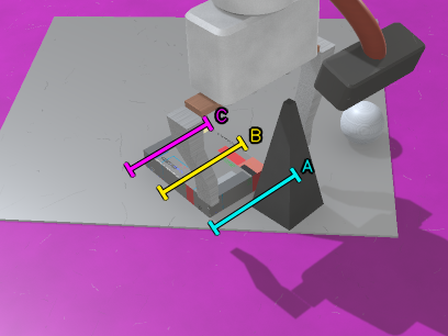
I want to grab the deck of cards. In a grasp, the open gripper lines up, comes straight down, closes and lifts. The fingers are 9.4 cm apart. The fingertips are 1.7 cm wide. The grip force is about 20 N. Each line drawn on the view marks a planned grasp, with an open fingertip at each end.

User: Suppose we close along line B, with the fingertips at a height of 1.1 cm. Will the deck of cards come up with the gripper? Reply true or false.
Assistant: true
